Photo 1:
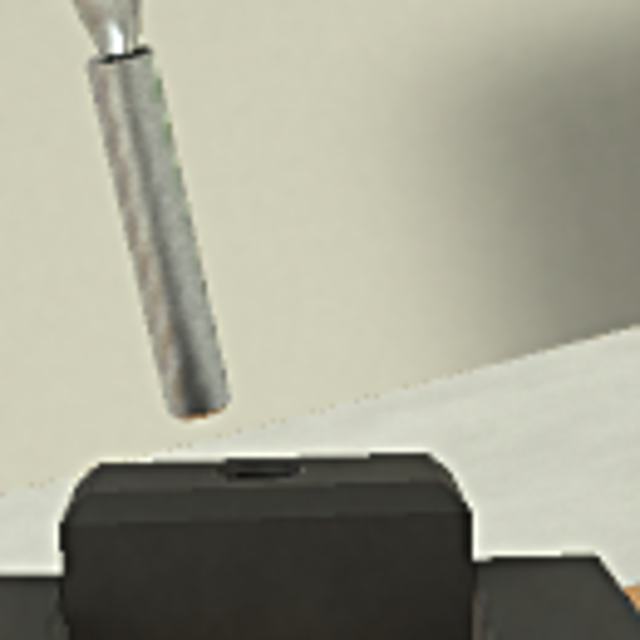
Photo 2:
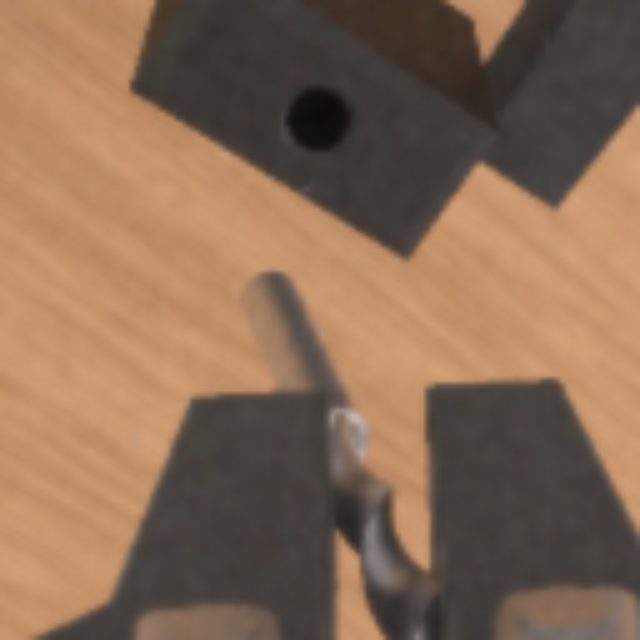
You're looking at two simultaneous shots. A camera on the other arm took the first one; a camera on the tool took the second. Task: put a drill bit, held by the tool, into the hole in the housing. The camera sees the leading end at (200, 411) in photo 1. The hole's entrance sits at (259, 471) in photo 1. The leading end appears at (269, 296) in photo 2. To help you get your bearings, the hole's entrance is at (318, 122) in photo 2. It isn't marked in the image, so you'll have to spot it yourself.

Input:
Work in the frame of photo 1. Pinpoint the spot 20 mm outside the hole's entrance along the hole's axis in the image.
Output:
(248, 178)

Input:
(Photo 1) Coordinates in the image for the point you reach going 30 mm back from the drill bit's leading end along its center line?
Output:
(109, 12)

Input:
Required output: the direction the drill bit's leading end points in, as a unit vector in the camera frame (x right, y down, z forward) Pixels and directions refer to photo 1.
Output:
[0.19, 0.90, 0.39]

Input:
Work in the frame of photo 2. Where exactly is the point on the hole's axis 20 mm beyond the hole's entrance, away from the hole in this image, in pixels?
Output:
(316, 213)

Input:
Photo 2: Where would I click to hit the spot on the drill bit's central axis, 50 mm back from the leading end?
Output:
(413, 610)

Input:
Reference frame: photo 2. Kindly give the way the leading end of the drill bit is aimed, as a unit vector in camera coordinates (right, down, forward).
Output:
[-0.25, -0.46, 0.85]

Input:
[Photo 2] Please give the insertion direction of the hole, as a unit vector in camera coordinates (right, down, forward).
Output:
[-0.04, -0.48, 0.88]

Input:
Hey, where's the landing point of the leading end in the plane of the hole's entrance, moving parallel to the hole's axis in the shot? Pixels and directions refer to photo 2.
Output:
(269, 287)

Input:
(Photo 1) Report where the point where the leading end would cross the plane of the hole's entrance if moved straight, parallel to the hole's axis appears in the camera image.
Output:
(201, 436)

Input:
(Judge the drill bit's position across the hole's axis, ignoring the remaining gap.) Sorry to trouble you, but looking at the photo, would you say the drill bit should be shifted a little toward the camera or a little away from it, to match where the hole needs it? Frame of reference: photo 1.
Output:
toward

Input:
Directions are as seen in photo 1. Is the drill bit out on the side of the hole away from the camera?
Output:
Yes

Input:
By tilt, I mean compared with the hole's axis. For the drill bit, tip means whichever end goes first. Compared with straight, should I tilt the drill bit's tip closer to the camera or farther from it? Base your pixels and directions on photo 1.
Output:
Closer to the camera.

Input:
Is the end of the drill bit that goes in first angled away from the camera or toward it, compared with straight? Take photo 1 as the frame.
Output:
away

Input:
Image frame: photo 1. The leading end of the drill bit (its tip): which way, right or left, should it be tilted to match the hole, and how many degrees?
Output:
Left, 9.8°

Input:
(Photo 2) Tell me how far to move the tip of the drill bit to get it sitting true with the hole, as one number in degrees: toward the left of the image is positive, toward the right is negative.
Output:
-11.9°

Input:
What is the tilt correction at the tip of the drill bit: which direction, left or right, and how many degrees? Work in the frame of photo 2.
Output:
Right, 11.9°

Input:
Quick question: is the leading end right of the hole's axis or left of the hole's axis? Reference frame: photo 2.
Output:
left

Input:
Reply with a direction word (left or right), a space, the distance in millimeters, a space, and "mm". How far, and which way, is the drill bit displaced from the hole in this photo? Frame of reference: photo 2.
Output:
left 3.4 mm
